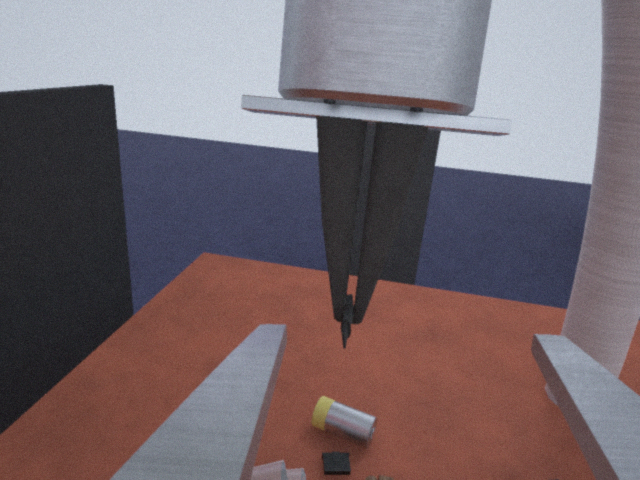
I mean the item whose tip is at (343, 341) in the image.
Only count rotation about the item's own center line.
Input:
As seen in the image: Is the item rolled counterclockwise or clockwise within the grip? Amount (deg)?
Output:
12.2° counterclockwise
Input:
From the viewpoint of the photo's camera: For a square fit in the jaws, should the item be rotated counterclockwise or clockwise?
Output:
clockwise
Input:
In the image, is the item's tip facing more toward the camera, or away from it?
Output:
toward
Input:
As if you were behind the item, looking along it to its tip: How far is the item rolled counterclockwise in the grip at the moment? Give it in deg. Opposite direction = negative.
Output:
-12.2
